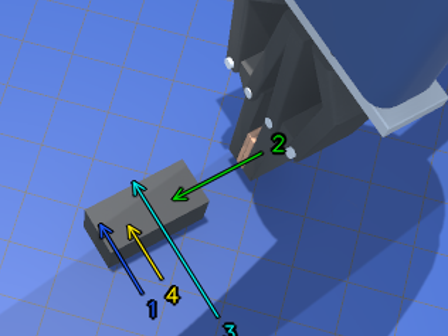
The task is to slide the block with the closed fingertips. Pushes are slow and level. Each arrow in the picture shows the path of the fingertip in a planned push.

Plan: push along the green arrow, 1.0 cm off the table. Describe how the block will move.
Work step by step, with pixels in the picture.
The push goes from (261, 153) to (173, 199).
In the picture, it goes mostly left.
The center of mass is at (145, 214).
The push's line passes through the center of mass.
Pushing left, through the center of mass, slides it with almost no turn.
Answer: It slides along with almost no turn.
